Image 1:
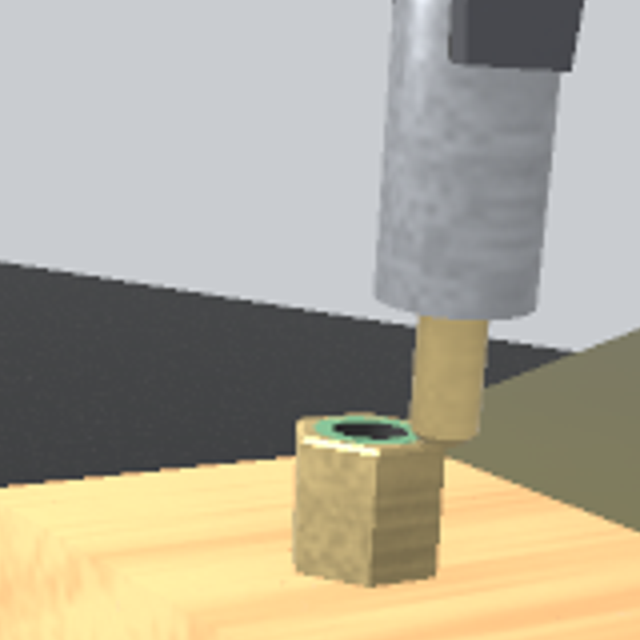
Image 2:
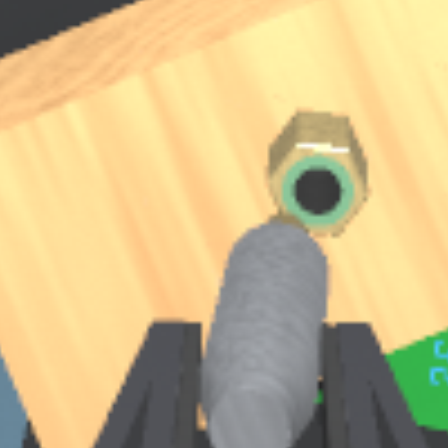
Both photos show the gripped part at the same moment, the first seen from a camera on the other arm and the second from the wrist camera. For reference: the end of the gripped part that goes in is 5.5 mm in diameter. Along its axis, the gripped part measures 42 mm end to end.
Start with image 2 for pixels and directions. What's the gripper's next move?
Swing the gripped part's back end 4° to the right, pivoting on its tip. Move the gripped part 3.9 mm to the right and 5.1 mm toward the viewer. Then push it straight in.
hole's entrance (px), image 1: (370, 430)
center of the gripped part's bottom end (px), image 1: (443, 439)
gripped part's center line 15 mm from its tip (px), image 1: (459, 246)
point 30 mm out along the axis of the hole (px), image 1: (393, 30)
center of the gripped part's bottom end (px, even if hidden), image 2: (285, 230)
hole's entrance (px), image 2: (317, 191)
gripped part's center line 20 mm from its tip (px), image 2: (270, 314)
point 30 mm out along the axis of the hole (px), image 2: (317, 318)
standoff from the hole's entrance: 0.3 mm
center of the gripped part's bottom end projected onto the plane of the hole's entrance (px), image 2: (285, 229)
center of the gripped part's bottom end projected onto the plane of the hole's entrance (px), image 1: (442, 443)
